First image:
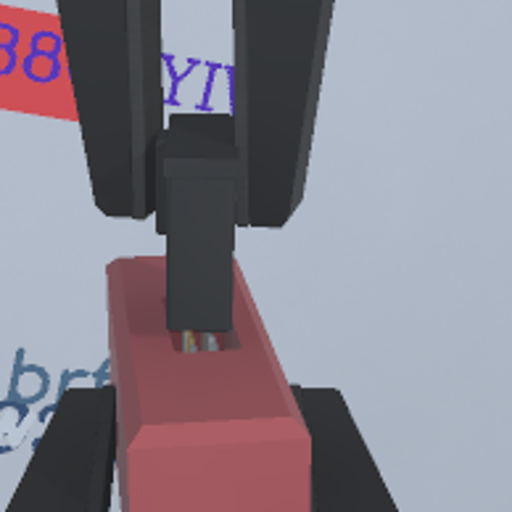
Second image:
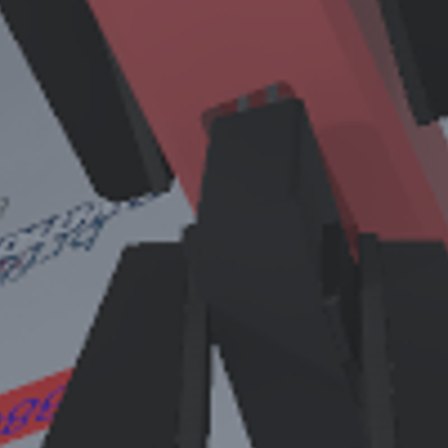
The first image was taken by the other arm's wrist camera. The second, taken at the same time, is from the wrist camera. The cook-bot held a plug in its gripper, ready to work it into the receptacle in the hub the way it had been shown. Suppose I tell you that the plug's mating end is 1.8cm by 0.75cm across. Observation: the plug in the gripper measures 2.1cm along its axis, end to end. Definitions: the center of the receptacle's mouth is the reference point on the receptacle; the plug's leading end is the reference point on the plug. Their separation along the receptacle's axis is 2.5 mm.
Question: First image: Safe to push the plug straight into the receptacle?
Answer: Not yet. Roll the plug 7° counterclockwise, as seen from its rear end. Then guide it straight in.
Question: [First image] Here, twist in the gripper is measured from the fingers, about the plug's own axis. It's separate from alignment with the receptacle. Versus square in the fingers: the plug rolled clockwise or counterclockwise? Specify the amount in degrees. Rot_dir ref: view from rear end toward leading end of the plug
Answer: 16° counterclockwise
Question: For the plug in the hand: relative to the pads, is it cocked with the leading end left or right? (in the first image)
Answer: left
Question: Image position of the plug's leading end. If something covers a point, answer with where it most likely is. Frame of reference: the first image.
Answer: x=199, y=302
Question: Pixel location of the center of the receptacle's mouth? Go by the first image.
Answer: x=199, y=321
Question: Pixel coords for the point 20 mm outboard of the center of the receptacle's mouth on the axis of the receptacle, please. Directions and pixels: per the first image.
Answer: x=197, y=159
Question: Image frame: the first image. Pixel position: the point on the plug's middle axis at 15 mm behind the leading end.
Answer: x=201, y=181
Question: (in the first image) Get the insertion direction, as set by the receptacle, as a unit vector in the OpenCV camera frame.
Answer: [0.01, 0.96, 0.30]
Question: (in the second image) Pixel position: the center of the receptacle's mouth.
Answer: x=288, y=191
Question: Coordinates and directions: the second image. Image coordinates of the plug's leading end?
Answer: x=287, y=206
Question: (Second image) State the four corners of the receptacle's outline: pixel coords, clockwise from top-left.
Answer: x=196, y=113, x=288, y=78, x=377, y=267, x=287, y=300
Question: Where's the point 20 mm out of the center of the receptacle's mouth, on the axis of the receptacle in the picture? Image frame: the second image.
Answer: x=287, y=330
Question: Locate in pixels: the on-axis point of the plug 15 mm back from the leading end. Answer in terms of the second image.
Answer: x=280, y=306
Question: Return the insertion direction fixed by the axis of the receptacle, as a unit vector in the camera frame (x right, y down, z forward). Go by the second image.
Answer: [-0.02, -0.38, 0.92]
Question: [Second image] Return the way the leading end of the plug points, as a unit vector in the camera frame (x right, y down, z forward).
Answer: [0.02, -0.36, 0.93]
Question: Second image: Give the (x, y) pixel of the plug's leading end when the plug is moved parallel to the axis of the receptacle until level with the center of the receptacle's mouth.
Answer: x=288, y=191
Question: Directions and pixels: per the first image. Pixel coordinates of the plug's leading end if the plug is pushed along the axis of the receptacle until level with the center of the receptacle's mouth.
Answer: x=199, y=321
